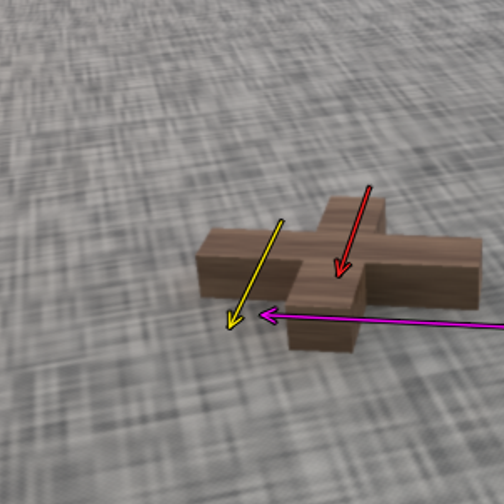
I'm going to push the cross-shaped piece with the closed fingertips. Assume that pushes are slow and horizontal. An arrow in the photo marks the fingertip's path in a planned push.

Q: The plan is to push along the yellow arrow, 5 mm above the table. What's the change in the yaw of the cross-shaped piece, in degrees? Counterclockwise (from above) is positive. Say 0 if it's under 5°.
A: 56
